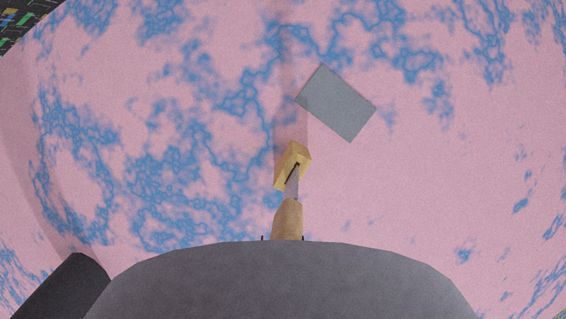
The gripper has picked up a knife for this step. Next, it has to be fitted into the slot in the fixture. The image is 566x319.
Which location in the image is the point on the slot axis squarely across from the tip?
[292, 174]
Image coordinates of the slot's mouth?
[292, 173]
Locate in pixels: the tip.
[291, 174]
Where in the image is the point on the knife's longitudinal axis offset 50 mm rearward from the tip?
[288, 215]
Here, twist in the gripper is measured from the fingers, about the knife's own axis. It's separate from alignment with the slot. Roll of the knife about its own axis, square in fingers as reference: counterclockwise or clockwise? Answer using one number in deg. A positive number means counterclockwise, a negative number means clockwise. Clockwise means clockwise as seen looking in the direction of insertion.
-27.0
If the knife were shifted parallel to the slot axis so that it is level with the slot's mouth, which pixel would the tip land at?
[291, 174]
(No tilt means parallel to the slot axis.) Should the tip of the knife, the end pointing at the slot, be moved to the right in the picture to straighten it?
No
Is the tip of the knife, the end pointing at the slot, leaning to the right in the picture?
Yes
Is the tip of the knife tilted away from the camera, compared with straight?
No
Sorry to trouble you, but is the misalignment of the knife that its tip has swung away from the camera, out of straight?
No
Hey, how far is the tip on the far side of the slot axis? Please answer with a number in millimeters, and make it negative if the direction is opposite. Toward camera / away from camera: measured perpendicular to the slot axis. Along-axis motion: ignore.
0.2
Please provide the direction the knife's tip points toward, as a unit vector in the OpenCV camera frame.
[0.06, -0.32, 0.94]
